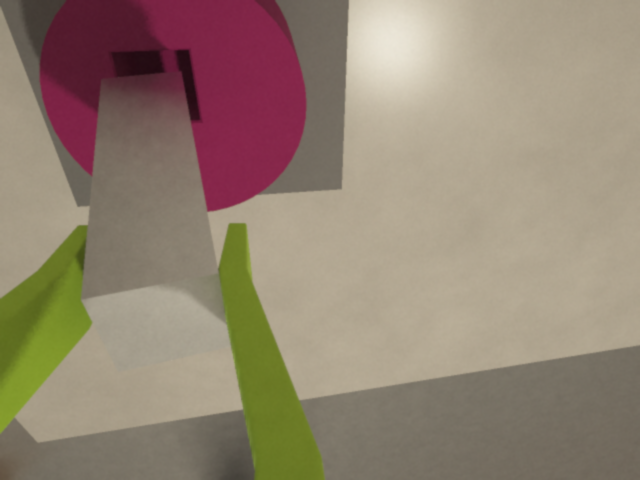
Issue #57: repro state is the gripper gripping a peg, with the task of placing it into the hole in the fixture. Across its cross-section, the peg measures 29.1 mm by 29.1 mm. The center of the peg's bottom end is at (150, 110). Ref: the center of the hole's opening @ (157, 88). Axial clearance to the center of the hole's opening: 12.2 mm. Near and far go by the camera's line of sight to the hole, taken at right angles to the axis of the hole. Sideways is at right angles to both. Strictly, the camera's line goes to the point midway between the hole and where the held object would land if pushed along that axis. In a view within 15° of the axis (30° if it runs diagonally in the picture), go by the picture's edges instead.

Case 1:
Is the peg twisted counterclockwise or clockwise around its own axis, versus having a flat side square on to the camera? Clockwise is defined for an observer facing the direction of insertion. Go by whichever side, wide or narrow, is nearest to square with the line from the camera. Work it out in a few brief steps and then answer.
Across its tip, its midline runs from (112, 114) to (187, 105)
Square to the camera, that would run from (111, 109) to (188, 110)
So it's rolled about 9° counterclockwise
Answer: counterclockwise
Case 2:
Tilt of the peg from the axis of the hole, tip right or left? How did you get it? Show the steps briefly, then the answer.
Tip at (150, 110)
50 mm back along its center line: (155, 182)
If it were straight, that would be at (126, 173)
The difference has a component of 30.6 px right
At about 3.34 px/mm, that's 30.6 / 3.34 = 9.2 mm
Its rear end leans asin(9.2 / 50) = 11° that way, so its tip points left
Answer: left
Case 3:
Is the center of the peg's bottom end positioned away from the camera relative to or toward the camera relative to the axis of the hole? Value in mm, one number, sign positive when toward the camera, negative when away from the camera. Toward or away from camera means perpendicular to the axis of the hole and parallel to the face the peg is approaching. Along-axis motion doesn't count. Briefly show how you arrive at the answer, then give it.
Tip at (150, 110), hole at (157, 88)
Gap along the axis ≈ 12.2 mm
Pushed straight in, it lands at (155, 98)
Its miss has a component of 10.0 px away from the camera
Scale that way ≈ 2.22 px/mm
Offset = 10.0 / 2.22 = 4.5 mm
Answer: -4.5
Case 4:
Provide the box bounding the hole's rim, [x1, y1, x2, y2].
[110, 50, 200, 124]
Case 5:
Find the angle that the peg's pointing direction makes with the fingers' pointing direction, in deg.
17
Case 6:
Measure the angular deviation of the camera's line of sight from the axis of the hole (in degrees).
23
